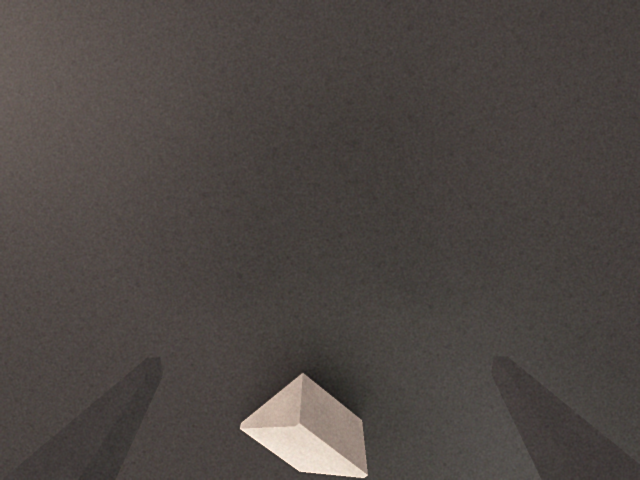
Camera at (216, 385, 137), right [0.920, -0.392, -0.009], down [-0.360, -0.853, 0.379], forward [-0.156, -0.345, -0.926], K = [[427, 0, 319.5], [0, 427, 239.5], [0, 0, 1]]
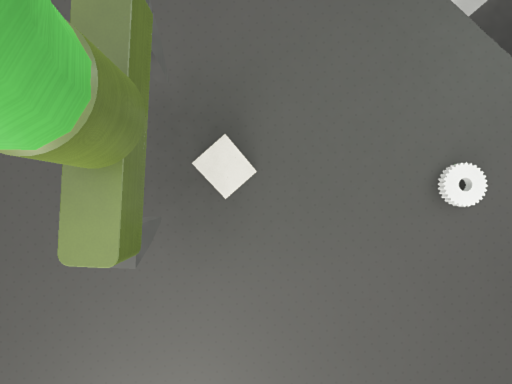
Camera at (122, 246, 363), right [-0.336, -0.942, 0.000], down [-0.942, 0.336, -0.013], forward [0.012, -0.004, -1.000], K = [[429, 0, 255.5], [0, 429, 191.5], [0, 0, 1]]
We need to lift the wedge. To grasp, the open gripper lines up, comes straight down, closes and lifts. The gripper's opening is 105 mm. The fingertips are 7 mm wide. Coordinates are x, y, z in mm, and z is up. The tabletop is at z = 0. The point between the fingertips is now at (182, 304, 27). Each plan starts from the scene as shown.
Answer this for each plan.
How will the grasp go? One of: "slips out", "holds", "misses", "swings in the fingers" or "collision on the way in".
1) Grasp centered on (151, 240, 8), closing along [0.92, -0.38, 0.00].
slips out
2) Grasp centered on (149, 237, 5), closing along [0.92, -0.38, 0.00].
slips out
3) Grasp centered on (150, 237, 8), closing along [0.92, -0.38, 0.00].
misses
